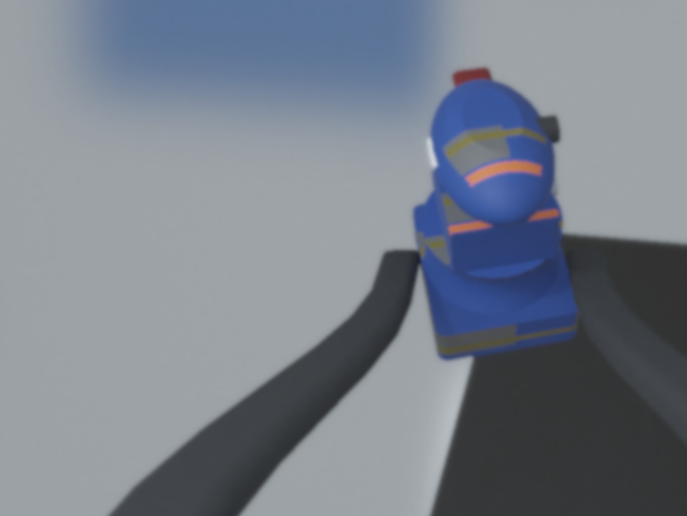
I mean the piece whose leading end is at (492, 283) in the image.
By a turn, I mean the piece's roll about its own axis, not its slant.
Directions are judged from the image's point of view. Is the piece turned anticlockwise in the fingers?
Yes
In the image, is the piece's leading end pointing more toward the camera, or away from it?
Away
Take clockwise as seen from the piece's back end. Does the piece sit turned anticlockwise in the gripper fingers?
Yes
